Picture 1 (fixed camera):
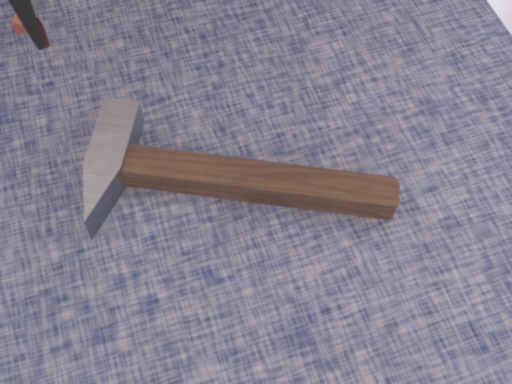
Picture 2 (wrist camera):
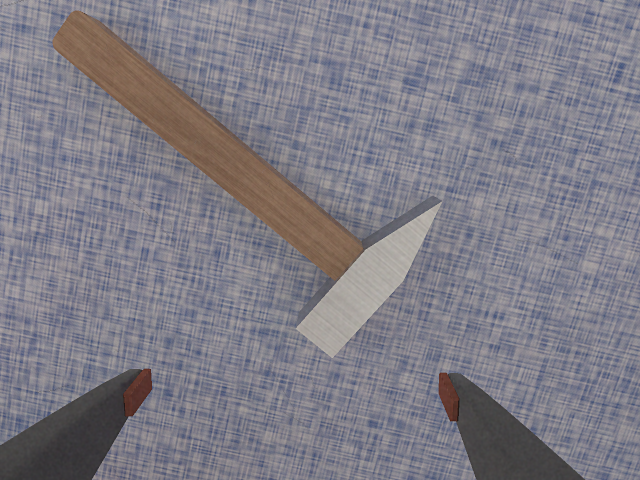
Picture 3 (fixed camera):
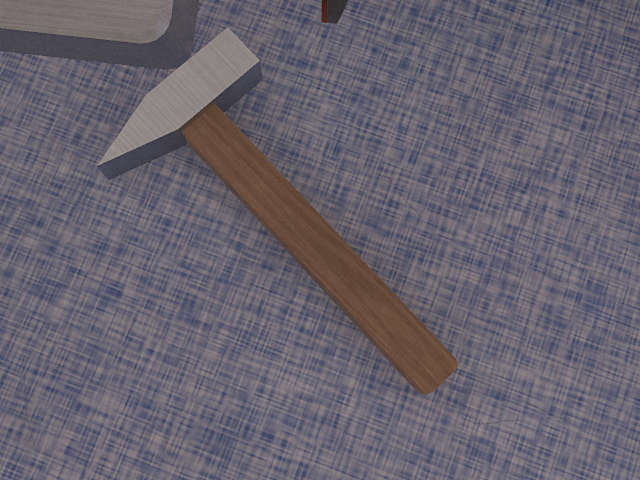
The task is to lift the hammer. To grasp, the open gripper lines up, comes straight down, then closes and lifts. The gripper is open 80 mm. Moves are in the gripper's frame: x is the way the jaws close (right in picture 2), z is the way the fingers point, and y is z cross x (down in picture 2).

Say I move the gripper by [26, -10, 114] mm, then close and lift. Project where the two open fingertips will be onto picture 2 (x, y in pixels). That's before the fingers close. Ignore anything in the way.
[283, 254] and [445, 256]

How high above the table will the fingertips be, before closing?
12 mm

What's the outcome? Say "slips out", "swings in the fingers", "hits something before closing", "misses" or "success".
success

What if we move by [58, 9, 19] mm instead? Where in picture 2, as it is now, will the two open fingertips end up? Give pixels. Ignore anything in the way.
[355, 380] and [610, 384]

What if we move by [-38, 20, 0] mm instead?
[26, 440] and [302, 445]

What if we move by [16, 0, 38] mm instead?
[233, 329] and [460, 332]

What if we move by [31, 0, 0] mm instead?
[261, 380] and [550, 384]
